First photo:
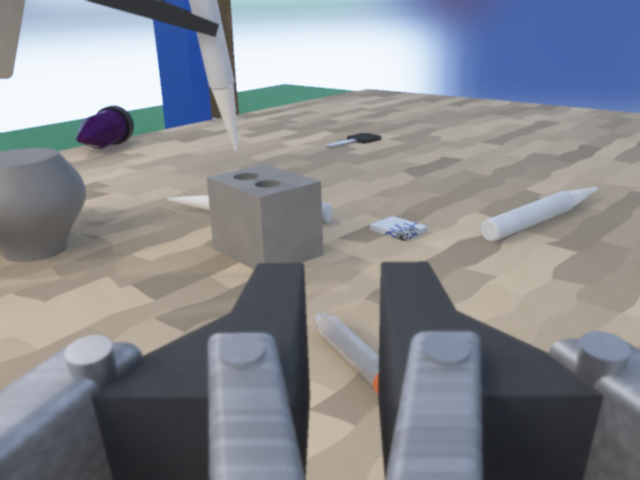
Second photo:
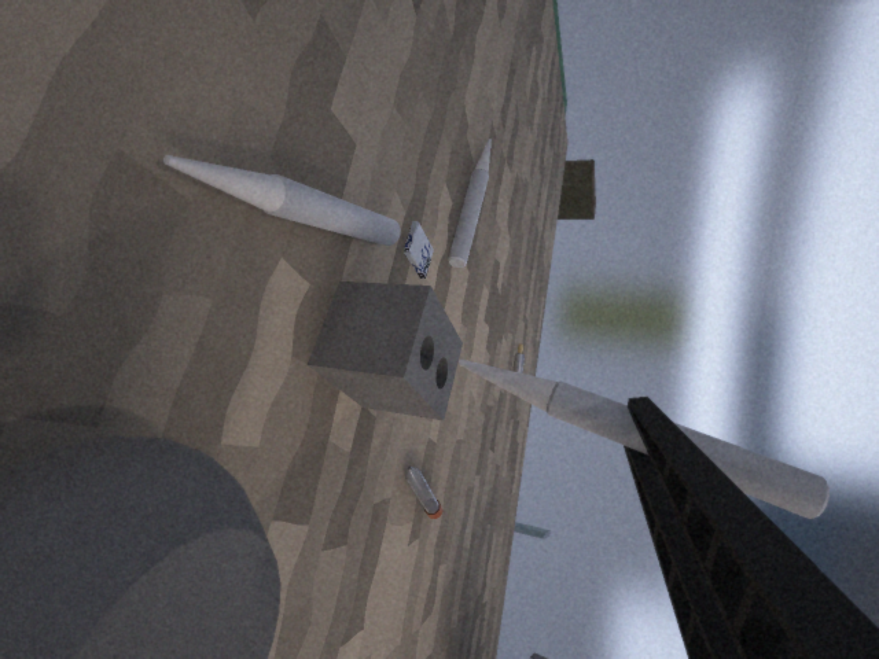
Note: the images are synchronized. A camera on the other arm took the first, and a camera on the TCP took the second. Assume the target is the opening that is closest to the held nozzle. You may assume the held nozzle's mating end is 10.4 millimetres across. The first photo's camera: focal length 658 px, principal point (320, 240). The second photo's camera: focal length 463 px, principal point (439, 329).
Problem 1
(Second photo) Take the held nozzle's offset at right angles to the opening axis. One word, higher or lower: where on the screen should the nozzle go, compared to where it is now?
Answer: higher
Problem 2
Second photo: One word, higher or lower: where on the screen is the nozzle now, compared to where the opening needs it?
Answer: lower
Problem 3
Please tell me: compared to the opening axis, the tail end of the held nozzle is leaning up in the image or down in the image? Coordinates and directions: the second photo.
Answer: down
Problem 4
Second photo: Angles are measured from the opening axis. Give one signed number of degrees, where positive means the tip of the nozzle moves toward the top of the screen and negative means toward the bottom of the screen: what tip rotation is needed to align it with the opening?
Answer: -14
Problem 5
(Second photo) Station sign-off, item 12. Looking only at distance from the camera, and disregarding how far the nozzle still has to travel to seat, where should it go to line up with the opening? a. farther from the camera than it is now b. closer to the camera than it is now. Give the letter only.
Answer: a
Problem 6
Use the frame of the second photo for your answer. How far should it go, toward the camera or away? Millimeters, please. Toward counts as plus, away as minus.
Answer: -3.0 mm
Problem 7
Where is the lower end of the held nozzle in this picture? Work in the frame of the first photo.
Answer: (236, 149)
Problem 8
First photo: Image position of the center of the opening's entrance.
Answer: (245, 176)
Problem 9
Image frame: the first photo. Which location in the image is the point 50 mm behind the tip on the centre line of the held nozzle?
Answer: (214, 49)
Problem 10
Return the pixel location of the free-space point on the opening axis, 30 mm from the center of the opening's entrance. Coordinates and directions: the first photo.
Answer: (241, 116)
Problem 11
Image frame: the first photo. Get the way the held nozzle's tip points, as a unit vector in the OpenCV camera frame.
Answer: [0.13, 0.83, 0.55]
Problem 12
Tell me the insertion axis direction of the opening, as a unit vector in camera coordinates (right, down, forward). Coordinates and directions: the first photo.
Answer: [0.03, 0.93, 0.36]
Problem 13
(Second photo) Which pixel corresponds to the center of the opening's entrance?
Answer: (427, 352)
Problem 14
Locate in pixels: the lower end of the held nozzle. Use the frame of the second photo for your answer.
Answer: (459, 361)
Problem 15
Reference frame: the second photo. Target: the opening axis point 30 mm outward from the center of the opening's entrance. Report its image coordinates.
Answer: (508, 361)
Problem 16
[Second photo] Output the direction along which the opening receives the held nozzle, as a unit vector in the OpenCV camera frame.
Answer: [-0.93, -0.08, 0.37]
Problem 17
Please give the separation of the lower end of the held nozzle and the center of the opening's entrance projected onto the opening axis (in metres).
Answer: 0.0138 m
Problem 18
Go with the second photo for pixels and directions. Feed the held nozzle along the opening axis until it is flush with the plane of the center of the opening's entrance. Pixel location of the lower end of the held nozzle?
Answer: (423, 357)
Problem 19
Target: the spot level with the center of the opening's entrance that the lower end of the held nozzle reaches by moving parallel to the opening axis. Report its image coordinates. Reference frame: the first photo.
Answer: (238, 176)
